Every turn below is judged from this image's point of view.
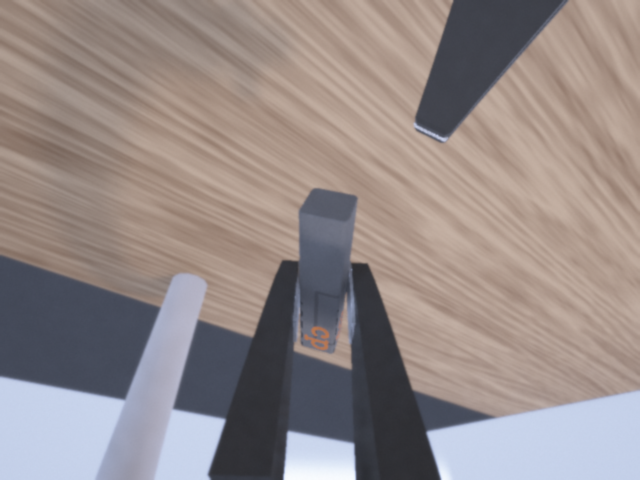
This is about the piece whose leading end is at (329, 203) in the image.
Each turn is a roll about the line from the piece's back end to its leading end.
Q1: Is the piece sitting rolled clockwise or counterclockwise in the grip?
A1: Clockwise
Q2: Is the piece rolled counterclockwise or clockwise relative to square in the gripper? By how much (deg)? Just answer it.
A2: 16° clockwise
